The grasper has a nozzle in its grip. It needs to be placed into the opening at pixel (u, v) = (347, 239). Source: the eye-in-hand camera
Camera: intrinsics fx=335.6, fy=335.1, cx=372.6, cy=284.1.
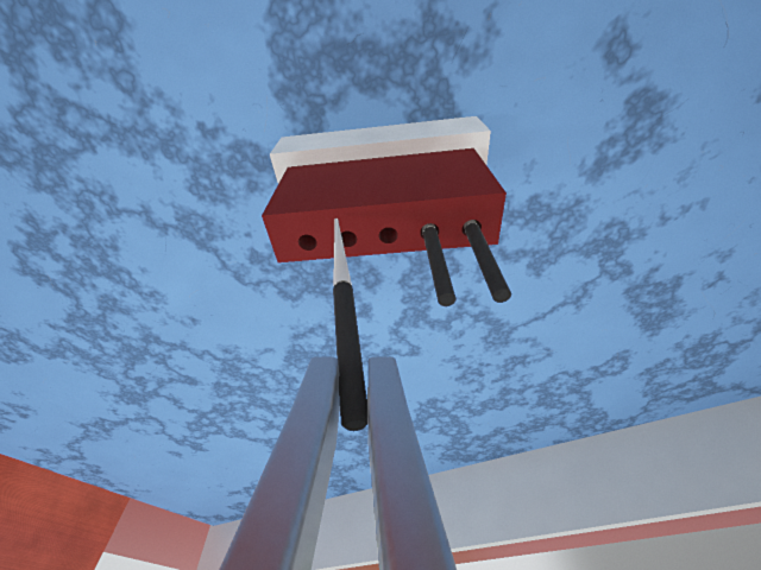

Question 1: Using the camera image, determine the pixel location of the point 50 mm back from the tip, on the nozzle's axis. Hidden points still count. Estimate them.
(342, 283)
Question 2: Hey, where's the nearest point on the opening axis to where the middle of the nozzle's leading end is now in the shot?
(347, 244)
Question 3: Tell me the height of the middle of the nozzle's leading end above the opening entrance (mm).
6 mm
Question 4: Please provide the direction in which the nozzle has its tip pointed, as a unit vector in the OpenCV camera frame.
[-0.13, -0.64, 0.76]
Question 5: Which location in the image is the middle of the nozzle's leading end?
(336, 219)
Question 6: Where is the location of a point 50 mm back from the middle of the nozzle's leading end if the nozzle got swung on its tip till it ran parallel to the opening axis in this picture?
(325, 282)
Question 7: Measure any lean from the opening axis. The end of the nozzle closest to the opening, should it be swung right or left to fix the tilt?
It should be swung right.
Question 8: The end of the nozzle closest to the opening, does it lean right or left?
It leans left.
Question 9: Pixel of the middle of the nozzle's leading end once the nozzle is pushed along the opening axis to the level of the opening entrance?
(337, 214)
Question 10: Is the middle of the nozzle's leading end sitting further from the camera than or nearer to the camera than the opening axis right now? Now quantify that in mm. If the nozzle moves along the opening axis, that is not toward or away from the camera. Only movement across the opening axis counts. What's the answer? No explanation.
nearer, 14 mm
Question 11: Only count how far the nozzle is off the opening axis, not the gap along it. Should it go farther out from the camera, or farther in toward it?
Farther out from the camera, 14 mm.
